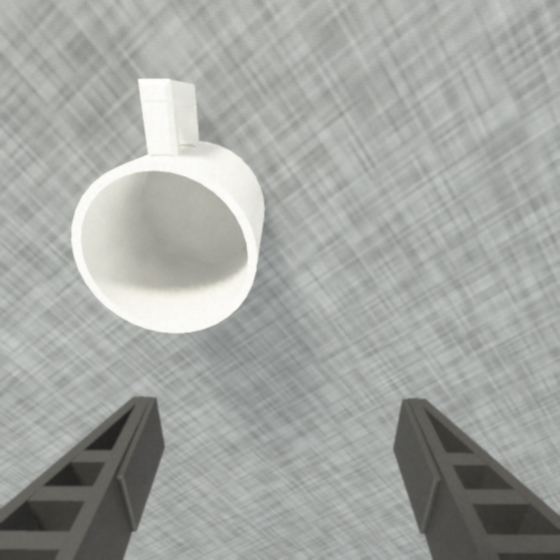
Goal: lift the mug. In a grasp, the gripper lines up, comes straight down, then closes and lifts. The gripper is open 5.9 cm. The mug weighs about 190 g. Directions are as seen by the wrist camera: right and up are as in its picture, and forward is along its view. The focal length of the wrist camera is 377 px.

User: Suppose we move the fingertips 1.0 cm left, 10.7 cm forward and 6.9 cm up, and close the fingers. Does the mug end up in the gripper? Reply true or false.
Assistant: true
